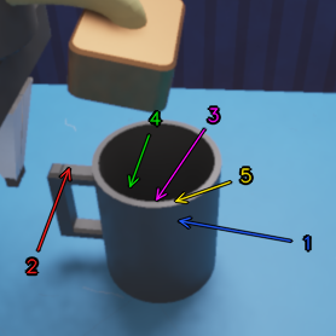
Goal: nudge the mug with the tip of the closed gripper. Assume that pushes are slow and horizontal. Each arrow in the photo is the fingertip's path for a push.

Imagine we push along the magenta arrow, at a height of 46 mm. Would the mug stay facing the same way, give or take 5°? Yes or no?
Yes
